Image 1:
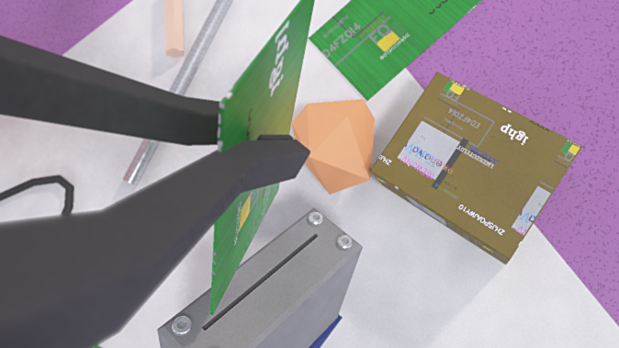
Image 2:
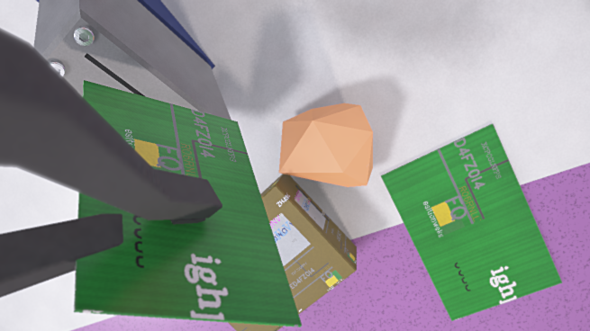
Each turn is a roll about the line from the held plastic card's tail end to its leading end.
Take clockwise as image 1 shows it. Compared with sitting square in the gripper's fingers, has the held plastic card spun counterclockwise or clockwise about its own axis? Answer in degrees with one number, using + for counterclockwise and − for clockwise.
24
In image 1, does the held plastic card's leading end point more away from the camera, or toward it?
away
